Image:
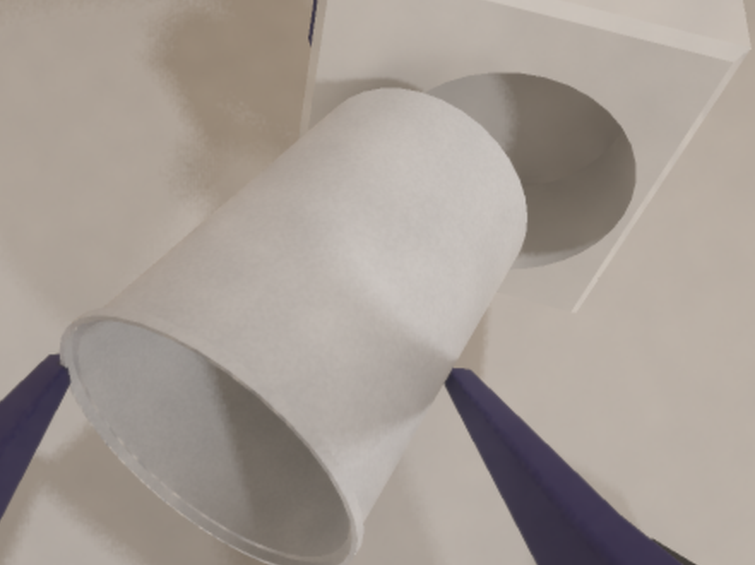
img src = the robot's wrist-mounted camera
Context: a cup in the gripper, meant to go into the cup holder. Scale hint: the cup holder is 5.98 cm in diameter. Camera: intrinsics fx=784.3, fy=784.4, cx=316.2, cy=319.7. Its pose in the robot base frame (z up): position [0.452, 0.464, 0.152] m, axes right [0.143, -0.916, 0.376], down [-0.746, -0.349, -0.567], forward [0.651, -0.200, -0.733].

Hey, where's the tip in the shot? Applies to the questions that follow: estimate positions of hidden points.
(414,197)
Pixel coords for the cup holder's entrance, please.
(499,182)
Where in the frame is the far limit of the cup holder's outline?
(479,266)
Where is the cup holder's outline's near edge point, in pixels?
(526,74)
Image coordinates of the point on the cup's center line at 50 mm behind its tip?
(298,336)
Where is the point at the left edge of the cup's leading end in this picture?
(314,158)
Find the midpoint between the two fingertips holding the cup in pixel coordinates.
(264,369)
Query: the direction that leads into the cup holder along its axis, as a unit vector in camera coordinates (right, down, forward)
[0.23, -0.77, 0.60]
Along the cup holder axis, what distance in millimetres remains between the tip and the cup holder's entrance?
9.7 mm
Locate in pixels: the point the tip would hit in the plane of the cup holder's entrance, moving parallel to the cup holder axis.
(420,169)
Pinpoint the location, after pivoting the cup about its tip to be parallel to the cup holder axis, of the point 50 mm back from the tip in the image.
(373,371)
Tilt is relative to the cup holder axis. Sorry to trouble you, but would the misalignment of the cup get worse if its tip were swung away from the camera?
Yes
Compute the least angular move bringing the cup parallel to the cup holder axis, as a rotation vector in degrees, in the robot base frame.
[-1, 3, 18]
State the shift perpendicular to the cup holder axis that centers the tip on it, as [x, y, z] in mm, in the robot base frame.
[-1.7, -17.5, 6.8]
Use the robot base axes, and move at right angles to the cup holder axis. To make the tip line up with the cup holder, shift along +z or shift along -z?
+z
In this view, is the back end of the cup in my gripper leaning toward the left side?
Yes
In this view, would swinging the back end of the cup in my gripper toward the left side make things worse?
Yes
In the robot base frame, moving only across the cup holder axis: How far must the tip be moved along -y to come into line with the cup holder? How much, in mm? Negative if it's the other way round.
17.5
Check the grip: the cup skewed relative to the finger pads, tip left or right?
right
